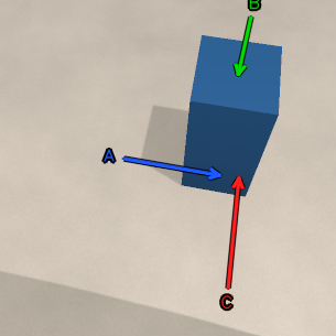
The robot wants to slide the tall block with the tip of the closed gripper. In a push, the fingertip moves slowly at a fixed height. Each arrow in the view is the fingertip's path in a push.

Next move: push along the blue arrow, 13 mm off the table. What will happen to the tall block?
It slides, and turns counterclockwise by about 50° (seen from above).

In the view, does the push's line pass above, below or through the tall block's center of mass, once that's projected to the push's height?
Below it

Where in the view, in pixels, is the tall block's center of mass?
[225, 124]

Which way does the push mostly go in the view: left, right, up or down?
right

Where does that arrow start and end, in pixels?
From [124, 158] to [219, 175]
